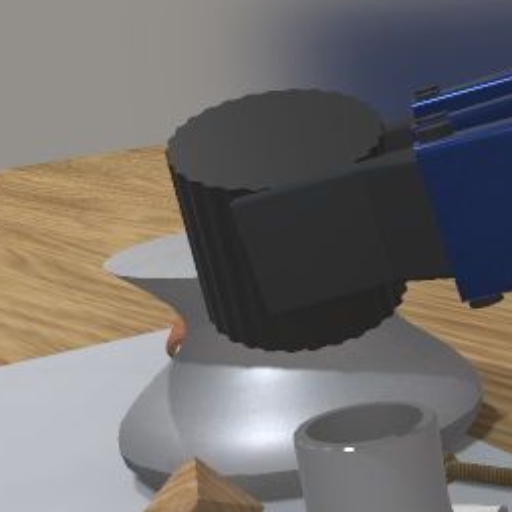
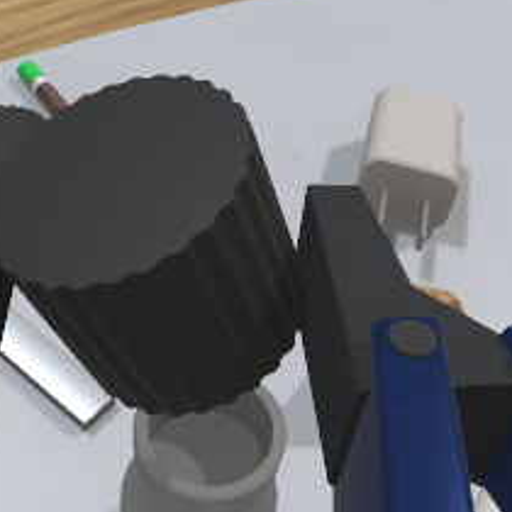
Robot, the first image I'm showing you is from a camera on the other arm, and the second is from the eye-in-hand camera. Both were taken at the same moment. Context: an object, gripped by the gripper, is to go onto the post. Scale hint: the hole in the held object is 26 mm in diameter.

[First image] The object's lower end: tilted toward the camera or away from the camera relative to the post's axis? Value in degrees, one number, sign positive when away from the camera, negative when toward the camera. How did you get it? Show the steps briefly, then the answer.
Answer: If it were straight, the object would be seen about 78° from end-on
It's seen about 57° from end-on
Its top leans 78 - 57 = 21° toward the camera, so its lower end points away from the camera
So: 21
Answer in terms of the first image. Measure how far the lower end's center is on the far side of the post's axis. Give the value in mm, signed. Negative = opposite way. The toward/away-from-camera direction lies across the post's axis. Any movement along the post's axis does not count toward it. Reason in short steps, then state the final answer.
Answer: The first image: lower end at (308, 293), post at (365, 422)
The second image: lower end at (191, 310), post at (210, 428)
Let g be the gap along the axis, d the offset away from the first image's camera, and s the offset to the right in the first image
s ≈ -5.7 mm
In the first image it looks 21.7 mm out along the axis: 0.95 g + 0.3 d = 21.7
In the second image it looks -4.9 mm across the axis (right is positive): 0.97 d + 0.26 s = -4.9
Solving: g = 24.0 mm, d = -3.5 mm
So: -3.5
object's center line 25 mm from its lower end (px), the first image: (278, 151)
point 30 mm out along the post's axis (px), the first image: (337, 247)
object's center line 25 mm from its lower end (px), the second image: (119, 185)
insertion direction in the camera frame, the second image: [-0.03, 0.68, 0.74]
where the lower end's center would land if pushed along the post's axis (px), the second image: (183, 398)
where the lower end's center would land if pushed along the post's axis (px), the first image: (331, 434)
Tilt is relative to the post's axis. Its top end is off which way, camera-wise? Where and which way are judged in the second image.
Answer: Toward the camera.
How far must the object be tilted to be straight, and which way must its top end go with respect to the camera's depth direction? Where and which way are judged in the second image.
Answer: 3 degrees, top end away from the camera
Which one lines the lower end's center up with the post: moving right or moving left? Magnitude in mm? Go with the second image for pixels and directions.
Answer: right, 4.7 mm
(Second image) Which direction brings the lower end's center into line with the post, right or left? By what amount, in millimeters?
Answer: right, 4.7 mm
